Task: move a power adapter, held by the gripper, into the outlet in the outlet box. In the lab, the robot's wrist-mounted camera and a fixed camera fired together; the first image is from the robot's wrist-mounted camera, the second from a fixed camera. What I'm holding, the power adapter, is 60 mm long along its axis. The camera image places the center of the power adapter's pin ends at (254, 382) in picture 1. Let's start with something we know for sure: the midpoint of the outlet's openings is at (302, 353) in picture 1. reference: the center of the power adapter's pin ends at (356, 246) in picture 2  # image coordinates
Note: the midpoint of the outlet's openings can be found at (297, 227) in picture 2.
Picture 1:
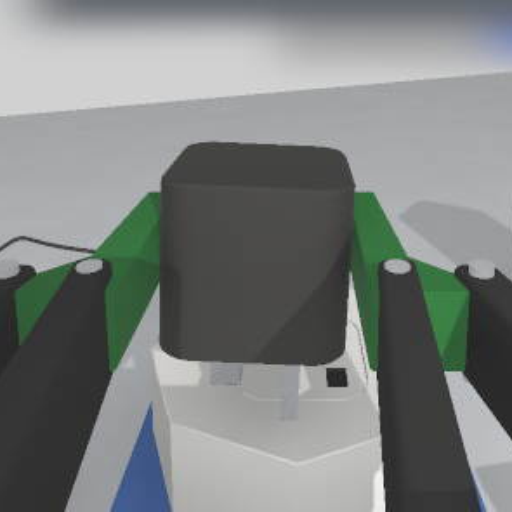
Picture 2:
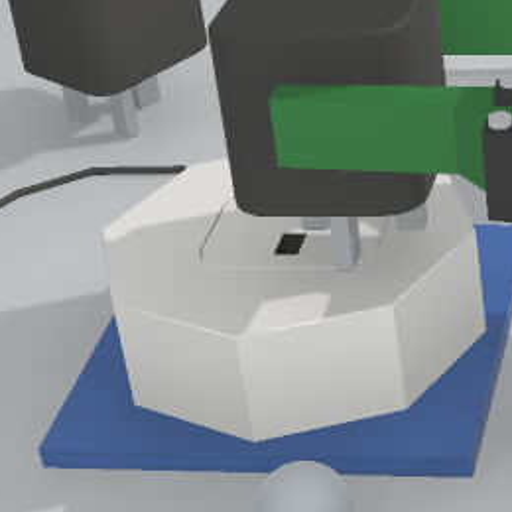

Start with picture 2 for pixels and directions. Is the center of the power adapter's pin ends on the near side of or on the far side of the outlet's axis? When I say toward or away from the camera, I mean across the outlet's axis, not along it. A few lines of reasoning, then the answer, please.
Picture 2: leading end at (356, 246), outlet at (297, 227)
Picture 1: leading end at (254, 382), outlet at (302, 353)
Let g be the gap along the axis, d the offset away from picture 2's camera, and s the offset to the right in picture 2
s ≈ 12.4 mm
In picture 2 it looks -6.3 mm out along the axis: 0.87 g + 0.49 d - 0.01 s = -6.3
In picture 1 it looks -12.7 mm across the axis (right is positive): 0.96 d + 0.3 s = -12.7
Solving: g = 2.5 mm, d = -17.1 mm
Answer: Near side

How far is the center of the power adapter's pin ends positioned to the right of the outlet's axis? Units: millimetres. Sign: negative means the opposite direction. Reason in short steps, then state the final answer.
Leading end at (356, 246), outlet at (297, 227)
Gap along the axis ≈ 2.6 mm
Pushed straight in, it lands at (357, 256)
Its miss has a component of 55.0 px right
Scale that way ≈ 4.43 px/mm
Offset = 55.0 / 4.43 = 12.4 mm
Answer: 12.4

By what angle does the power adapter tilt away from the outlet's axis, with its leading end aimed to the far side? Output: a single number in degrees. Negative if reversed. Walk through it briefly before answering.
Leading end at (356, 246)
50 mm back along its center line: (328, 38)
If it were straight, that would be at (327, 42)
The difference has a component of 4.4 px to the far side
At about 1.97 px/mm, that's 4.4 / 1.97 = 2.2 mm
Its upper end leans asin(2.2 / 50) = 3° that way, so its leading end points to the near side
Answer: -3

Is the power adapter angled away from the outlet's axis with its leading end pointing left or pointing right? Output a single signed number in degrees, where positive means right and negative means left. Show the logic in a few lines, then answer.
Leading end at (356, 246)
50 mm back along its center line: (328, 38)
If it were straight, that would be at (327, 42)
The difference has a component of 2.3 px right
At about 4.77 px/mm, that's 2.3 / 4.77 = 0.5 mm
Its upper end leans asin(0.5 / 50) = 1° that way, so its leading end points left
Answer: -1
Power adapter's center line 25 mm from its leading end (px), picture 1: (257, 294)
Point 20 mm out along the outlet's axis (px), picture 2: (285, 150)
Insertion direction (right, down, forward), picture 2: [0.10, 0.86, 0.50]
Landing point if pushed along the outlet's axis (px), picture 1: (254, 391)

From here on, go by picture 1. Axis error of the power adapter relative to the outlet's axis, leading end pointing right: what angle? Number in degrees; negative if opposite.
-3

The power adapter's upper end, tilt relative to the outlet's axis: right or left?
Right
